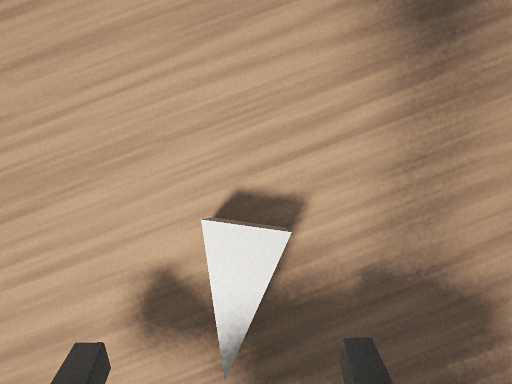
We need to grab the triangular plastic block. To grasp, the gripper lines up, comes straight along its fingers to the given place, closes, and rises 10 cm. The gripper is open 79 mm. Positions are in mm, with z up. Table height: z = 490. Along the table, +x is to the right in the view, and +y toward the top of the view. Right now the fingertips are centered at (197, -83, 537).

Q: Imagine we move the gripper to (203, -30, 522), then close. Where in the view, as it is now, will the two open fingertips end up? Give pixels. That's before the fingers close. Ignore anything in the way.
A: (139, 201) and (346, 198)

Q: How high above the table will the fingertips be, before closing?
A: 32 mm

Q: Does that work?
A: No.
